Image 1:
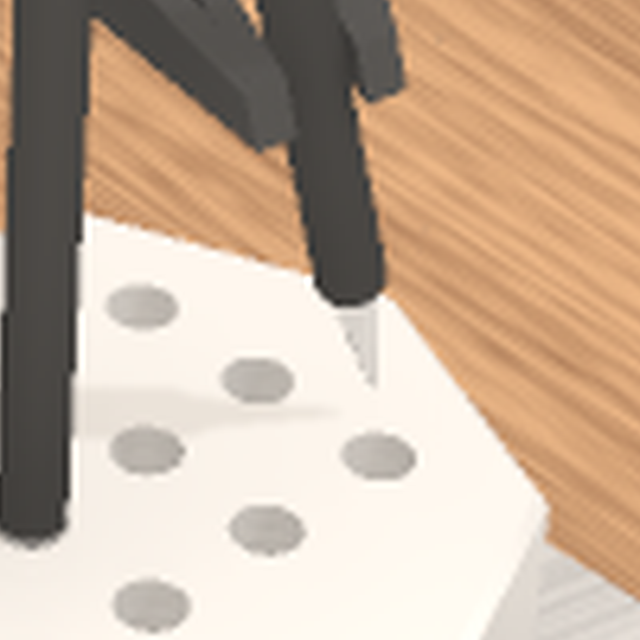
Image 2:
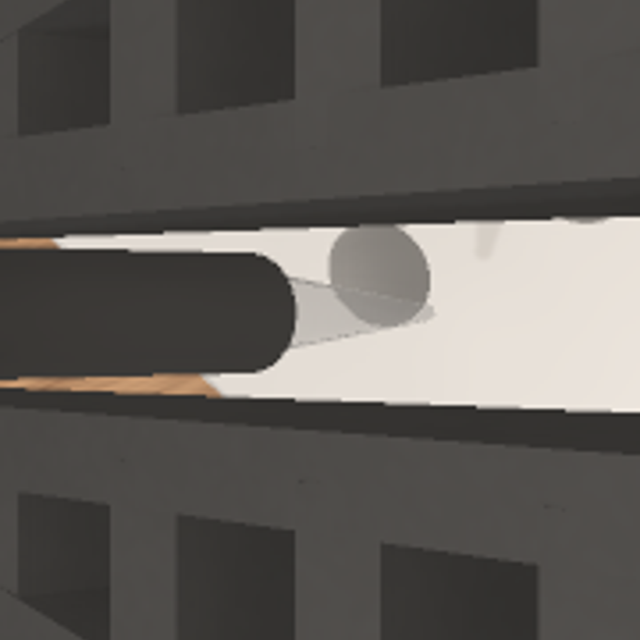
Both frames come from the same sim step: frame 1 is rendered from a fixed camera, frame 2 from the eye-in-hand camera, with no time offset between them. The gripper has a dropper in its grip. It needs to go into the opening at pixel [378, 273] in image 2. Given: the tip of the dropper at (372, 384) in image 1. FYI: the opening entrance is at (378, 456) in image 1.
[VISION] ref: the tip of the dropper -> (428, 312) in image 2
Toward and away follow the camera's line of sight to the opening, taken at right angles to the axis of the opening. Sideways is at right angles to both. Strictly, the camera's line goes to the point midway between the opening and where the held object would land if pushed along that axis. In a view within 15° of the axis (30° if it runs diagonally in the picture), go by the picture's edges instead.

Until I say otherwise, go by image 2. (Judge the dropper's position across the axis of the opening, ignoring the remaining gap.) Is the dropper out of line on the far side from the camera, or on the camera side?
On the camera side, 4.9 mm.
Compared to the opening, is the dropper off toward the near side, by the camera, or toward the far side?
Toward the near side, 4.9 mm.
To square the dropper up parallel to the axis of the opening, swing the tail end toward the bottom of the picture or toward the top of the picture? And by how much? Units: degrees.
Down, 17.8 degrees
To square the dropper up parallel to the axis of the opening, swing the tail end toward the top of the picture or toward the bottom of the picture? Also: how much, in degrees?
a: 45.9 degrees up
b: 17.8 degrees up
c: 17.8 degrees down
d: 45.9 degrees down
c
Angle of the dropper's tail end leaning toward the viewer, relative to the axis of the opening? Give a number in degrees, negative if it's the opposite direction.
-0.9
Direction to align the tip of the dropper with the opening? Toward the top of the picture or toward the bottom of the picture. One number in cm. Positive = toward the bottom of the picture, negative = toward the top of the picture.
-0.42
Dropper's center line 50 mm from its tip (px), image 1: (313, 87)
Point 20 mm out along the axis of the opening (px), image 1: (391, 310)
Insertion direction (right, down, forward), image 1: [-0.03, 0.84, 0.55]
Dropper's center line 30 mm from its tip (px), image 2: (123, 313)
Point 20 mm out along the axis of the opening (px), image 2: (232, 350)
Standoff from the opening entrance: 0.48 cm
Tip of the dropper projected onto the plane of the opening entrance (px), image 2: (460, 294)
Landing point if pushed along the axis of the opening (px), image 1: (369, 419)
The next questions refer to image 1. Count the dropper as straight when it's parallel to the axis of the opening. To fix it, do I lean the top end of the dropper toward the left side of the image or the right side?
Right side
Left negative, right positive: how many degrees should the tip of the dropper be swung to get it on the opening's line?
-10.0°
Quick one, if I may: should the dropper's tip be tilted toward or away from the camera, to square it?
Toward
